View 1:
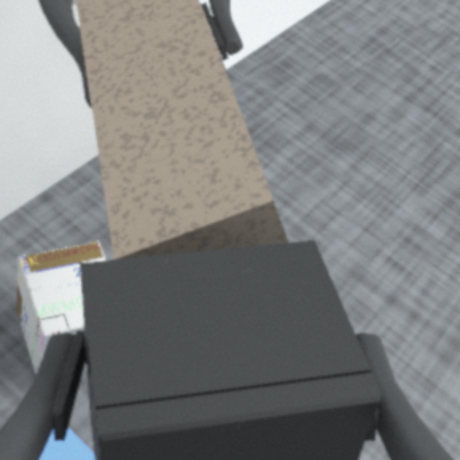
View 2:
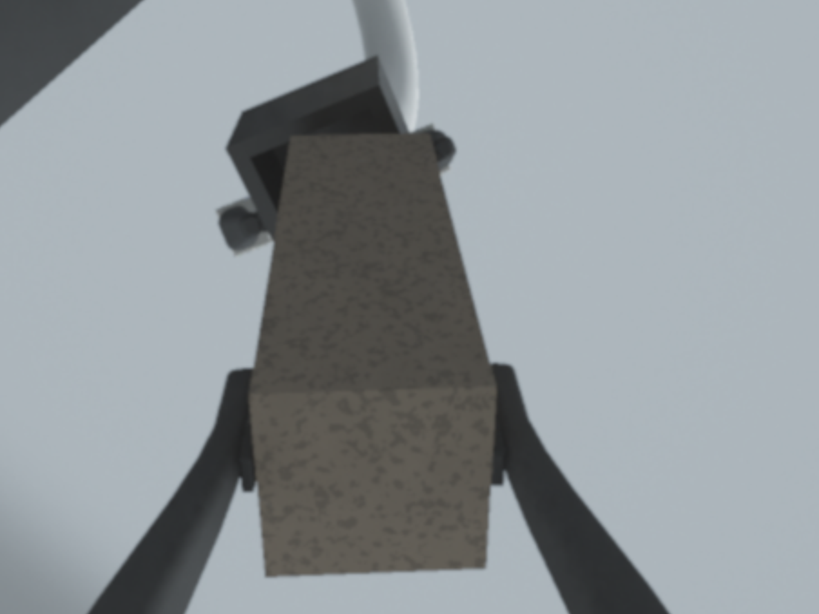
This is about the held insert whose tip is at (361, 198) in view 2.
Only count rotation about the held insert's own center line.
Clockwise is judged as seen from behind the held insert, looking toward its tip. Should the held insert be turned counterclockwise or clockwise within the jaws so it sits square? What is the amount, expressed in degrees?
0.0°
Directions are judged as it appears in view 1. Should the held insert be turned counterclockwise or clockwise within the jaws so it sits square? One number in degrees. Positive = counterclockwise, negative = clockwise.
0.0
